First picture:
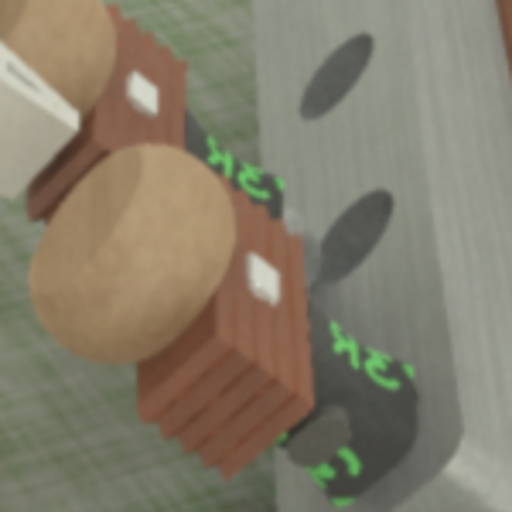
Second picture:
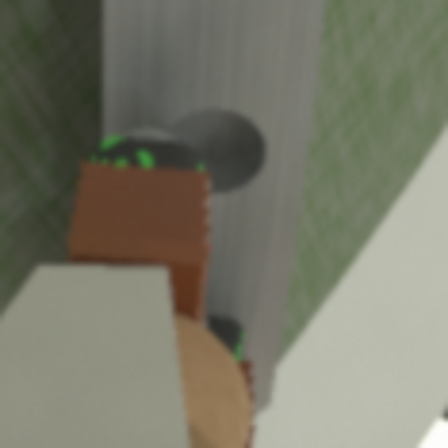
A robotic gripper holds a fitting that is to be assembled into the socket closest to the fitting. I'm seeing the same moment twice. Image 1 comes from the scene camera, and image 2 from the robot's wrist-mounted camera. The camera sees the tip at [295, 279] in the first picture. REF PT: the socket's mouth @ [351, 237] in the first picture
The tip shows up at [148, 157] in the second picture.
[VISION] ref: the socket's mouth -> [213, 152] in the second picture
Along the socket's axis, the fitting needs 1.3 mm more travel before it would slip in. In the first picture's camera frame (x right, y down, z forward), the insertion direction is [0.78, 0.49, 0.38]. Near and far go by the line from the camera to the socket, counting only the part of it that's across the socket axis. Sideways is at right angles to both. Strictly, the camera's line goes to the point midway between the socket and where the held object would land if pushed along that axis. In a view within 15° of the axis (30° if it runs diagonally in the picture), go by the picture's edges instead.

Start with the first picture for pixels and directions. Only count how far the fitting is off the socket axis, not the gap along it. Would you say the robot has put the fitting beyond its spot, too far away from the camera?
Yes

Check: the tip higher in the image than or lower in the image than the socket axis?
lower
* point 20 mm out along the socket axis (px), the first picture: [247, 156]
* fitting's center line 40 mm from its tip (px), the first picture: [83, 116]
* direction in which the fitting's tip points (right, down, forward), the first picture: [0.78, 0.49, 0.38]
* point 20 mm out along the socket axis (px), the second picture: [214, 236]
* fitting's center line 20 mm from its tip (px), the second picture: [141, 241]
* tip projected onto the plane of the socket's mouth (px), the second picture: [149, 152]
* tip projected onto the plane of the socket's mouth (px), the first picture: [302, 284]
